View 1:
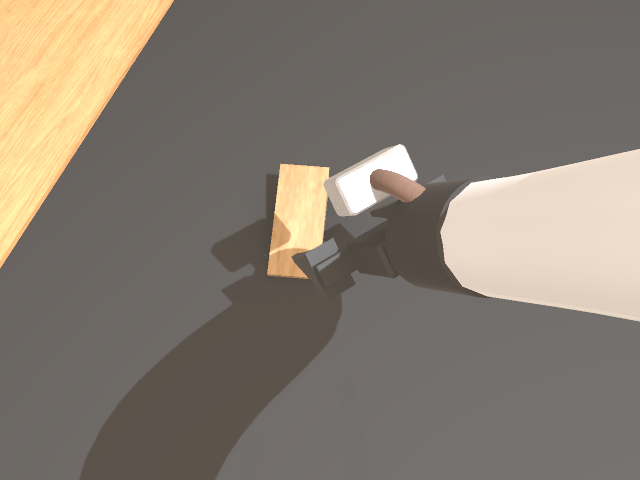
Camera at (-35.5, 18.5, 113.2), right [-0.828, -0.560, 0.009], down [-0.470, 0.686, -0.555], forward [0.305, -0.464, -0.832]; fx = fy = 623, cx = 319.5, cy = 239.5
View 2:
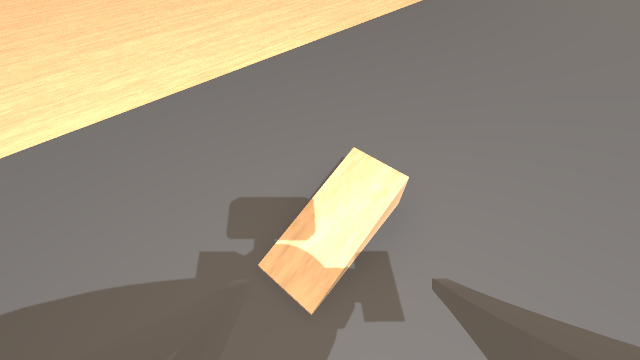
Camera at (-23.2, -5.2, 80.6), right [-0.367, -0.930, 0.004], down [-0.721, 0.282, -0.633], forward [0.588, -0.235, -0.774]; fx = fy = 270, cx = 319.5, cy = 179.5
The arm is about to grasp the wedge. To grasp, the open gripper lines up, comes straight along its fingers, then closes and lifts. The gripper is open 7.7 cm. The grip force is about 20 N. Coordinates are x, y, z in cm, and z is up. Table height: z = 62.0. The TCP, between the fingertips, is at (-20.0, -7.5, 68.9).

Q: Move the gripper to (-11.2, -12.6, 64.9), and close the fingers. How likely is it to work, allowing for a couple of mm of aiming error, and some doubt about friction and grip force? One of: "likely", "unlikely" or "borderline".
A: unlikely

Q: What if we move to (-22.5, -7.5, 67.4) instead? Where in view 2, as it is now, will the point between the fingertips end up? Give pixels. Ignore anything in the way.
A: (363, 353)
